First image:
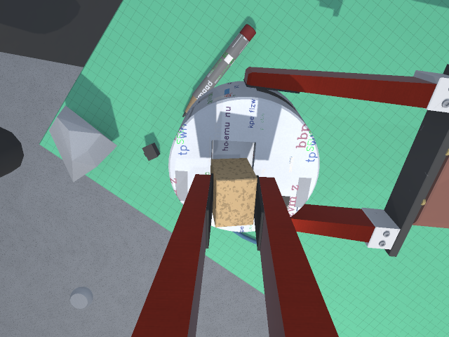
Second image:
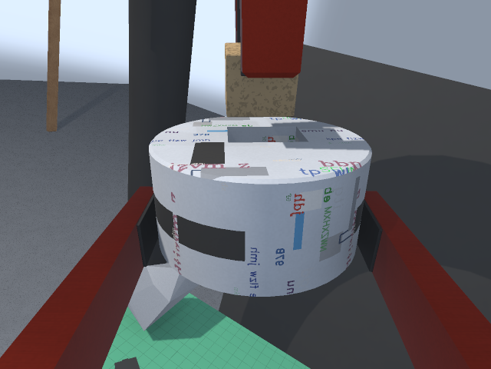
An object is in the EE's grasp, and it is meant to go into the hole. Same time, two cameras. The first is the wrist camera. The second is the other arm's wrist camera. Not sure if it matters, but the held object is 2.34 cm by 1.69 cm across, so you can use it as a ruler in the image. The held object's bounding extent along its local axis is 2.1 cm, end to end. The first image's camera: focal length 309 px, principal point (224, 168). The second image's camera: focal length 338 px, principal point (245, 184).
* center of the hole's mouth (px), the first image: (232, 167)
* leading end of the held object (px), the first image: (227, 180)
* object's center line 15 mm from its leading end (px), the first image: (233, 196)
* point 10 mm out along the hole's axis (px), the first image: (232, 176)
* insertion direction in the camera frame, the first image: [0.03, -0.45, 0.89]
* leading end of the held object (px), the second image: (257, 108)
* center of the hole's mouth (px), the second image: (265, 133)
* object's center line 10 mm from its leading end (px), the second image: (259, 81)
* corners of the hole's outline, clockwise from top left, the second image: (227, 126), (296, 126), (308, 141), (228, 142)
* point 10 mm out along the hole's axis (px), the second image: (265, 106)
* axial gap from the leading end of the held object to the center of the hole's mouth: 9.1 mm
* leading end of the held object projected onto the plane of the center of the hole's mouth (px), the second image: (257, 132)
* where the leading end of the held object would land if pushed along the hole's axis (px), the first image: (228, 171)
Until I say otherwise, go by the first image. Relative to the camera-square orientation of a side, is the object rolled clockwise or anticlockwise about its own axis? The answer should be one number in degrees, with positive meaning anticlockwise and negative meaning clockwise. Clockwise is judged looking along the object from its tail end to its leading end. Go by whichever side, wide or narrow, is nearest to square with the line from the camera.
-19
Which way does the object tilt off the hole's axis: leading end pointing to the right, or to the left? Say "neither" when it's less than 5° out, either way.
left
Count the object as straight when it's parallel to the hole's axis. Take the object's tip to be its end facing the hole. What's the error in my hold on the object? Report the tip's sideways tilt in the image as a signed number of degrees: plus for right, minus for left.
-11°
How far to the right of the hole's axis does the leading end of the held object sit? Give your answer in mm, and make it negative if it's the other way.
-2.0
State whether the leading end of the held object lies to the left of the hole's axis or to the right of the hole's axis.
left
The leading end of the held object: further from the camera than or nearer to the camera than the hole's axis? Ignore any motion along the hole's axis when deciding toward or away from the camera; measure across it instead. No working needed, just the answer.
further
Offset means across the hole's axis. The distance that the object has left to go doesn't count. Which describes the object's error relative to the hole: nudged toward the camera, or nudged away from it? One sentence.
It's nudged away from the camera.
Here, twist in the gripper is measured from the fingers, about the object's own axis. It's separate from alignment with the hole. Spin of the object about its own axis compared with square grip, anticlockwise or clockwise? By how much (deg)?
0°
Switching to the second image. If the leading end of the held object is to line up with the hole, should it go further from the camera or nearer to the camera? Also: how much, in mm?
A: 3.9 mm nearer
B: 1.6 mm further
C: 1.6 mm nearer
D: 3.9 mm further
C
